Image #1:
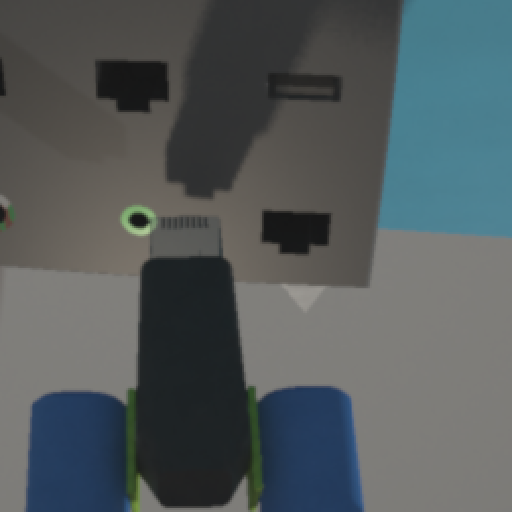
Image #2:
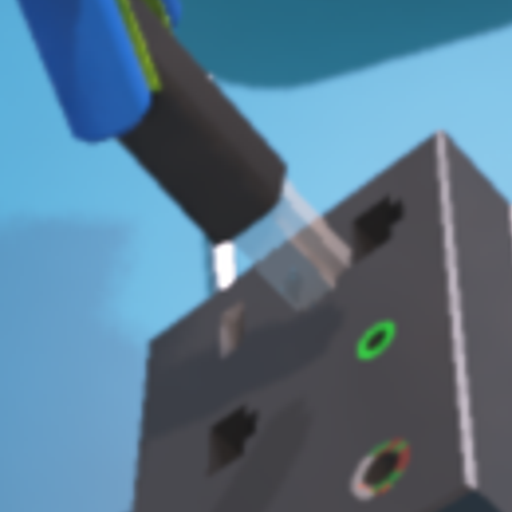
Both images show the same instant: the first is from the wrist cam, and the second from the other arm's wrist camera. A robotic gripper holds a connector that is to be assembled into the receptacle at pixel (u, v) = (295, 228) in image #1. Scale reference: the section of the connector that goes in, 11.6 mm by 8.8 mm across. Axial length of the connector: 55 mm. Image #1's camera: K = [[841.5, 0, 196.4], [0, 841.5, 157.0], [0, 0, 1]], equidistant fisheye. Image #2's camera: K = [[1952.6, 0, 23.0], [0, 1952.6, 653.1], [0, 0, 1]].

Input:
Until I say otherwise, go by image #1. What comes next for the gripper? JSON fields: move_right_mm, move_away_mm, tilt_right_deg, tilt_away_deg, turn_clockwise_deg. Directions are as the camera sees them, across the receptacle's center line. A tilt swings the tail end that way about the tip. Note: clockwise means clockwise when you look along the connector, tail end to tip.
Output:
{"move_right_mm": 19.4, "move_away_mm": 2.6, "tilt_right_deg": -8, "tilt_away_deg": 1, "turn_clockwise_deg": 0}
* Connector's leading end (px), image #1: (184, 231)
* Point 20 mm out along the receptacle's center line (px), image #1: (295, 298)
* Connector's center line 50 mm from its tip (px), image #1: (193, 458)
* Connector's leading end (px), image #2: (320, 282)
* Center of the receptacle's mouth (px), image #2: (371, 229)
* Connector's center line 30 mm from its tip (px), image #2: (183, 130)
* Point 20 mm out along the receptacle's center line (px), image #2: (287, 141)
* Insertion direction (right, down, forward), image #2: [0.71, 0.55, 0.45]
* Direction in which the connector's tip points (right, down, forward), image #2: [0.69, 0.64, 0.35]
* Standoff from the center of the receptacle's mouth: 8 mm
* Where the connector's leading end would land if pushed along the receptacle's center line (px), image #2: (354, 316)
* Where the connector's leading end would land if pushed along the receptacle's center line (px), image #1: (189, 206)
